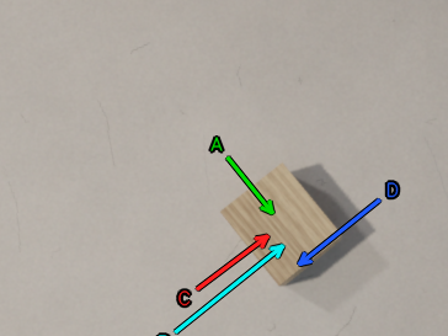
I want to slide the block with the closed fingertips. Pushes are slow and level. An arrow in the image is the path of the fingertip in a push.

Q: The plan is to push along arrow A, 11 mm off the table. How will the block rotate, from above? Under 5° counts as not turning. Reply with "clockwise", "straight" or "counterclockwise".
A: straight
